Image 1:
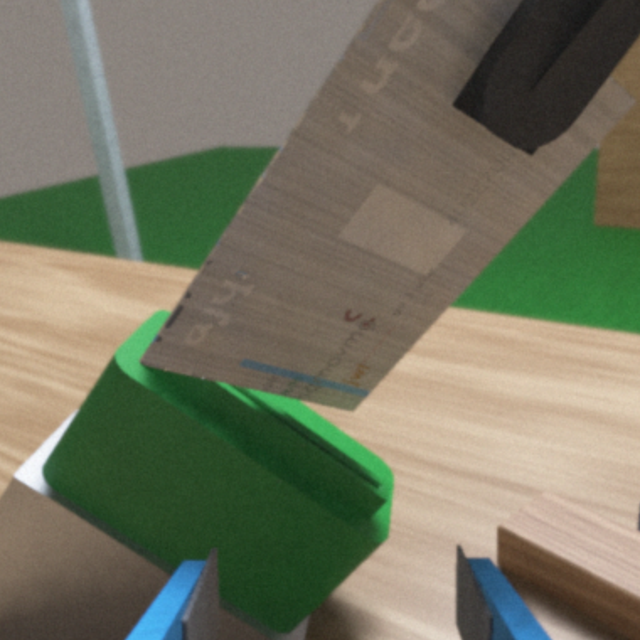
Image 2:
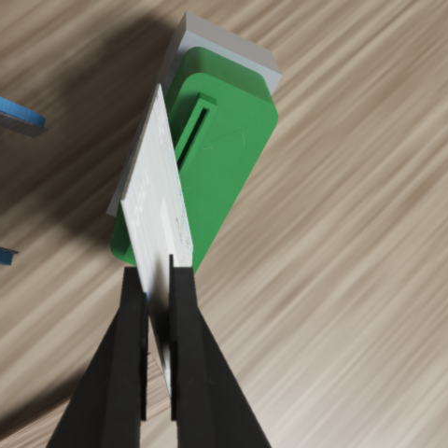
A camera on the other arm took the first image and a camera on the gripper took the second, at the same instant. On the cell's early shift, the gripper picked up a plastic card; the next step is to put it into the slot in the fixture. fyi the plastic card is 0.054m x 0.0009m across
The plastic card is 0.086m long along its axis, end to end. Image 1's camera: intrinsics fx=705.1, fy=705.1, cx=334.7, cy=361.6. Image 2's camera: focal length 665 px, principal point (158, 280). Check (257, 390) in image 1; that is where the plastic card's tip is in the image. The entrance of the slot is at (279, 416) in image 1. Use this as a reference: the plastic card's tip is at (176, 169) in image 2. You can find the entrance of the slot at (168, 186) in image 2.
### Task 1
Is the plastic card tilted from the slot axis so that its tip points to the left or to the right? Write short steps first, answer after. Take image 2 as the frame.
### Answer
Tip at (176, 169)
50 mm back along its center line: (165, 242)
If it were straight, that would be at (174, 246)
The difference has a component of 8.9 px to the left
At about 4.06 px/mm, that's 8.9 / 4.06 = 2.2 mm
Its tail end leans asin(2.2 / 50) = 3° that way, so its tip points to the right
So: Right
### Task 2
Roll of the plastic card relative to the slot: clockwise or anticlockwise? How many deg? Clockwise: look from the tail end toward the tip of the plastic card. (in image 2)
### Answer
Anticlockwise, 35°
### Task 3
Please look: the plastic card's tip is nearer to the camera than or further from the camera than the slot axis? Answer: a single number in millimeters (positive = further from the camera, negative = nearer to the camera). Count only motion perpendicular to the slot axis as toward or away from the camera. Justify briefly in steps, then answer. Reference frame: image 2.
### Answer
Image 2: tip at (176, 169), slot at (168, 186)
Image 1: tip at (257, 390), slot at (279, 416)
Let g be the gap along the axis, d the offset away from image 2's camera, and s the offset to the right in image 2
s ≈ 2.3 mm
In image 2 it looks -5.3 mm out along the axis: 0.39 g + 0.92 d - 0.01 s = -5.3
In image 1 it looks 1.3 mm out along the axis: 0.86 g + 0.26 d + 0.44 s = 1.3
Solving: g = 2.4 mm, d = -6.7 mm
So: -6.7
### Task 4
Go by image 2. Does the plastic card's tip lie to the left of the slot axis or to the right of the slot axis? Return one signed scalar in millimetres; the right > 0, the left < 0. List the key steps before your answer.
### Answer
Tip at (176, 169), slot at (168, 186)
Gap along the axis ≈ 2.4 mm
Pushed straight in, it lands at (176, 166)
Its miss has a component of 7.4 px to the right
Scale that way ≈ 3.16 px/mm
Offset = 7.4 / 3.16 = 2.3 mm
So: 2.3
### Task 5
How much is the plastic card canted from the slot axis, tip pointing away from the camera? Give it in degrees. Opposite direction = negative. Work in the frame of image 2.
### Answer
1
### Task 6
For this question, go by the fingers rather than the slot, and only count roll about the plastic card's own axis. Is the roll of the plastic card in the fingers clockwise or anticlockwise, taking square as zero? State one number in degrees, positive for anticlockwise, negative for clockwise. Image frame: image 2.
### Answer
12
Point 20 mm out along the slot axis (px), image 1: (333, 350)
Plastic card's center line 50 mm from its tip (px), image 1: (406, 204)
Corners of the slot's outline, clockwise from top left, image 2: (201, 110), (206, 112), (138, 253), (133, 251)
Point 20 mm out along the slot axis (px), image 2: (166, 213)
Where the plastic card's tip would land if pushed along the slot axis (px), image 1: (251, 397)
